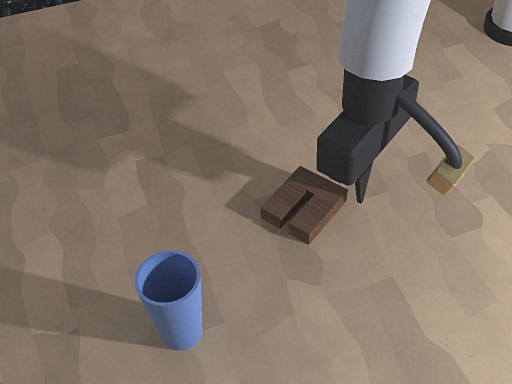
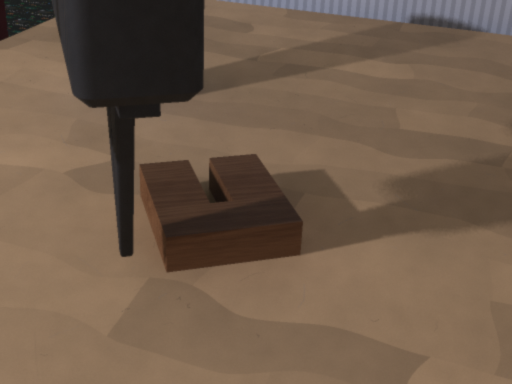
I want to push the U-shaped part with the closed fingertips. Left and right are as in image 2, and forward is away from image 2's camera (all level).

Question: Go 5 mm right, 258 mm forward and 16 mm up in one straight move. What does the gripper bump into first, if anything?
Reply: The U-shaped part
